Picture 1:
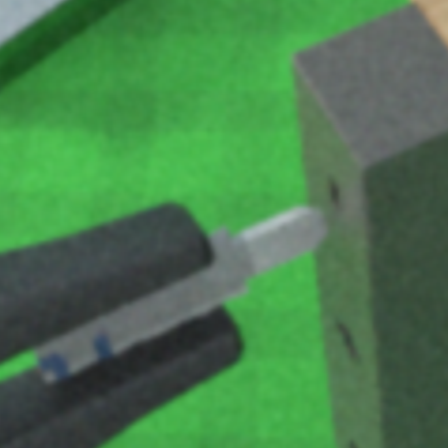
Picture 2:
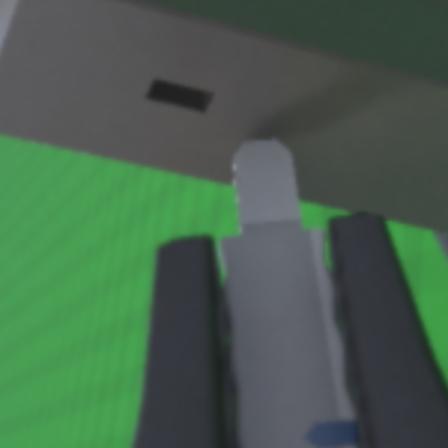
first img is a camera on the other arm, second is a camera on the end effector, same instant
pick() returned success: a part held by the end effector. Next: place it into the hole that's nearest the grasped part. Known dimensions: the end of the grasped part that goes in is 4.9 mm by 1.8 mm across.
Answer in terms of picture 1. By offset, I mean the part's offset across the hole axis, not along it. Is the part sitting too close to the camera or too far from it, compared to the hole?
Too far
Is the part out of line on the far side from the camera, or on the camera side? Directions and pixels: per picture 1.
On the far side from the camera, 8.4 mm.
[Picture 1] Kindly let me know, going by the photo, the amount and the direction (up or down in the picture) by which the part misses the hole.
Down, 2.1 mm
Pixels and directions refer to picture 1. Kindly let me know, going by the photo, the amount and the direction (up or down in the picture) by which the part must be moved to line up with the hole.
Up, 2.1 mm
